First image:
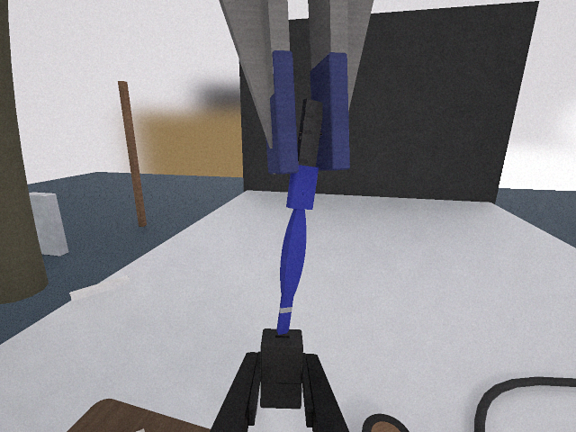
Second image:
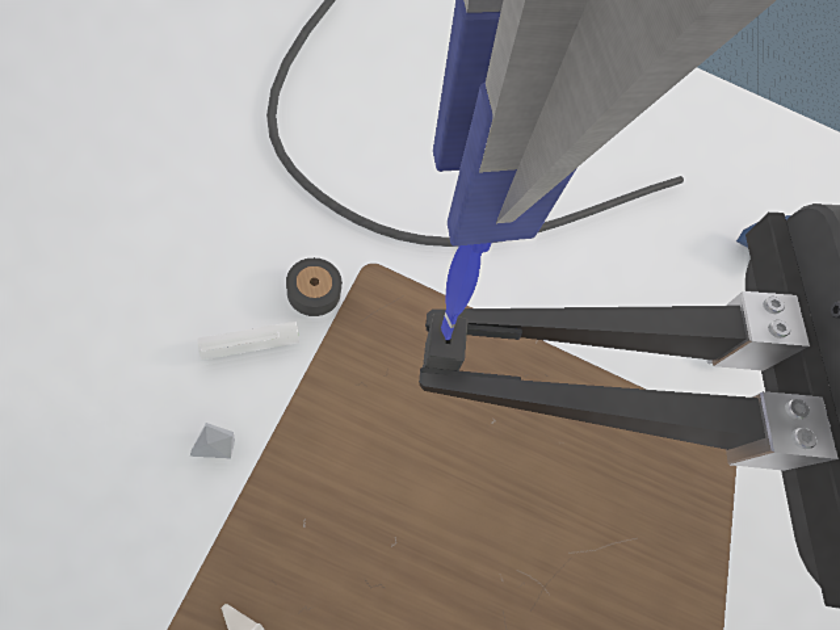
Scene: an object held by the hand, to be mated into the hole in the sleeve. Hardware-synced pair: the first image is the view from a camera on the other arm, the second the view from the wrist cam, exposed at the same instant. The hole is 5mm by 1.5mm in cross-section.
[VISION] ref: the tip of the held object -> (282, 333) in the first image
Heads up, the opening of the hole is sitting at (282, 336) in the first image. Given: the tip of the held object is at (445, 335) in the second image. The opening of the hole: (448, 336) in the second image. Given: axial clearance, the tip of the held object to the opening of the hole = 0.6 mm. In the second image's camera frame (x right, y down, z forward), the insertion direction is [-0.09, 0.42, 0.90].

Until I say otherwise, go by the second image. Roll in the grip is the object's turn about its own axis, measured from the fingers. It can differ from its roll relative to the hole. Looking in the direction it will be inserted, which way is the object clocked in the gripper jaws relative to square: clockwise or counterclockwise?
Counterclockwise
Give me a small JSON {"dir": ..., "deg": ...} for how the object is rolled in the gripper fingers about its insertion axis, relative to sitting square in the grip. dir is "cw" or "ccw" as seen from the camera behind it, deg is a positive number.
{"dir": "ccw", "deg": 11.6}
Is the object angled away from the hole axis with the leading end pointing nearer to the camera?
yes
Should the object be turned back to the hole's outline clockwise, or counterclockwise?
clockwise
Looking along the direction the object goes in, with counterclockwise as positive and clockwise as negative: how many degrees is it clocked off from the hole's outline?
27.5°
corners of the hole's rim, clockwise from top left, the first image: (275, 335), (289, 335), (289, 338), (275, 337)
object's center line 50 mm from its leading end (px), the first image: (301, 195)
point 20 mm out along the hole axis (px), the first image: (283, 283)
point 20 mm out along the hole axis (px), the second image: (459, 308)
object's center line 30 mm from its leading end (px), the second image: (462, 277)
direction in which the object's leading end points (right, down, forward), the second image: [-0.10, 0.51, 0.85]
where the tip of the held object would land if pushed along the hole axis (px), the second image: (444, 335)
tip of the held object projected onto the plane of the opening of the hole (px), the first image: (282, 334)
